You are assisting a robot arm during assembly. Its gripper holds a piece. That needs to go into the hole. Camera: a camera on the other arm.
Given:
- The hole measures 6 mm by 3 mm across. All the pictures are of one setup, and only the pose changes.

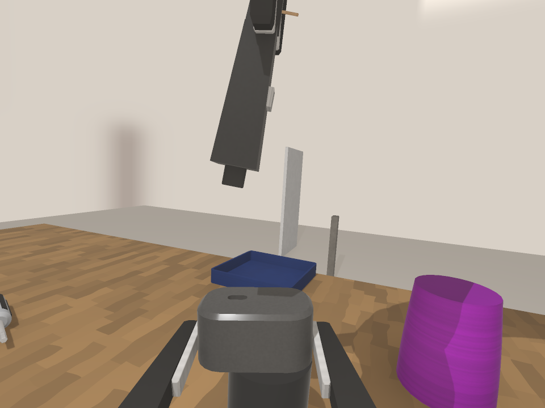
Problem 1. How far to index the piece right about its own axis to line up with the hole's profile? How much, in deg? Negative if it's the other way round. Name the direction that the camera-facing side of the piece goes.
+1
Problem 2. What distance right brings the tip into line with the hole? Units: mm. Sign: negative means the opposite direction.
+1.2
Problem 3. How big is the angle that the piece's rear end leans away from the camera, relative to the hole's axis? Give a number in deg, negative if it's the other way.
+2

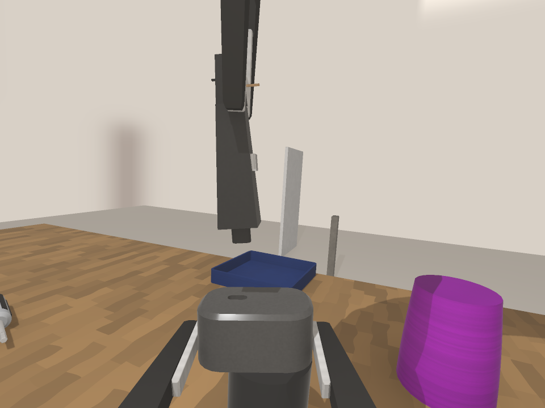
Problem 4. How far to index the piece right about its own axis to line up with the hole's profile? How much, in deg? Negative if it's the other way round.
+3
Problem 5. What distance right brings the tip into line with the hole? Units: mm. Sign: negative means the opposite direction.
-1.4
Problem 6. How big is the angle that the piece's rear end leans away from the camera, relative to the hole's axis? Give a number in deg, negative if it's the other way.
+1

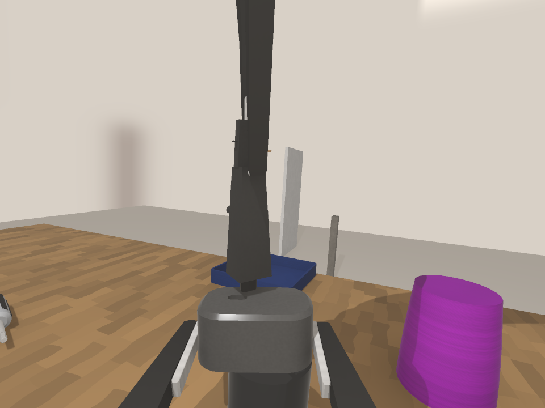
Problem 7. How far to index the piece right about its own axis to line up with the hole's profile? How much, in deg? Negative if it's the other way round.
-32
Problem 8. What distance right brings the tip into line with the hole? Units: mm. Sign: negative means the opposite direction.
-3.4
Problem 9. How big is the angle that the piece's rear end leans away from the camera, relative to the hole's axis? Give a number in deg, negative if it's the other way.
0

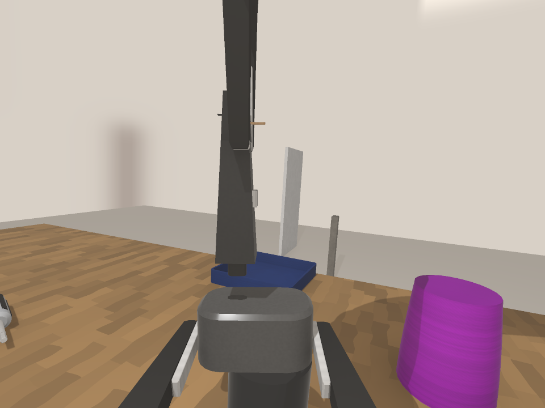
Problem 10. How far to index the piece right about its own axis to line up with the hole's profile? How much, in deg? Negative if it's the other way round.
0
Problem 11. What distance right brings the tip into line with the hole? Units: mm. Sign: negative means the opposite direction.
0.0
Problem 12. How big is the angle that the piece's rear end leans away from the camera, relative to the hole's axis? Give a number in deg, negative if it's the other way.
0

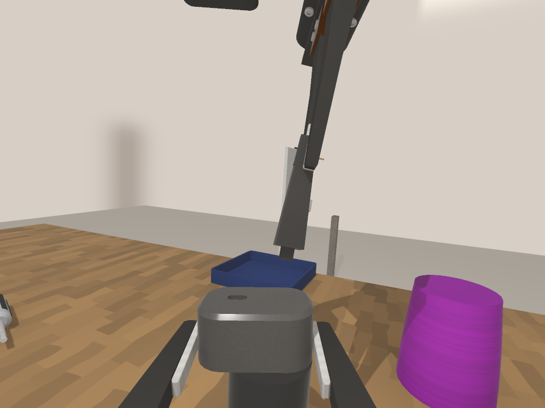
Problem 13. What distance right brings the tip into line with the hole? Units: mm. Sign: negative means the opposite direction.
-16.3
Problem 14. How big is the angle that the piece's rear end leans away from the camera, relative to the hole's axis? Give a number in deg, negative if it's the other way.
+18

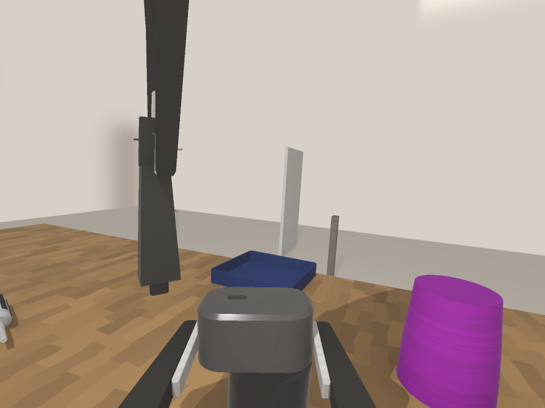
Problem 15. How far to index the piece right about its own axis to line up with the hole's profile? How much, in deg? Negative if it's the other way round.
-30
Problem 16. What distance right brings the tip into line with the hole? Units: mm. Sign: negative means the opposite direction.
+23.0
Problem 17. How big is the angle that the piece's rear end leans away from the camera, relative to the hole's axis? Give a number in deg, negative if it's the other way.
0

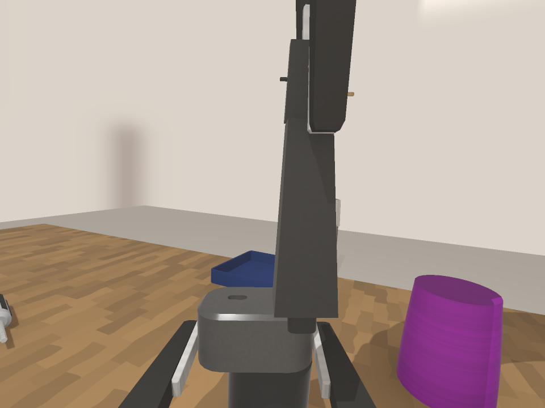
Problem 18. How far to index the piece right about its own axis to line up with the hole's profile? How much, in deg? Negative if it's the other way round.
-2
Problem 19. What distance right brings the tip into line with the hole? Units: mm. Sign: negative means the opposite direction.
-15.0
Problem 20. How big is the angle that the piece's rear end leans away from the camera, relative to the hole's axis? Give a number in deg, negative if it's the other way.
+2

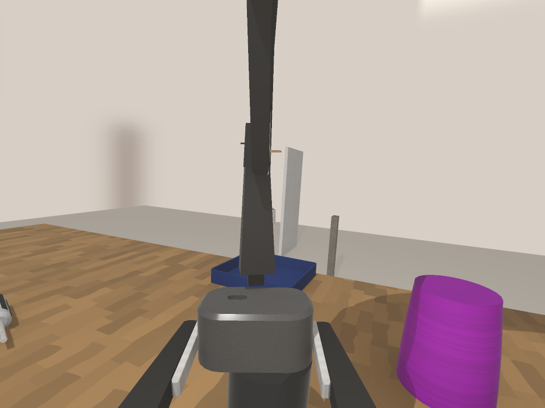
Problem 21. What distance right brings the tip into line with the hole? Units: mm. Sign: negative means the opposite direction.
-6.0
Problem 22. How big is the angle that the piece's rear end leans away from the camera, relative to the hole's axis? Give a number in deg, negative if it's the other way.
+2
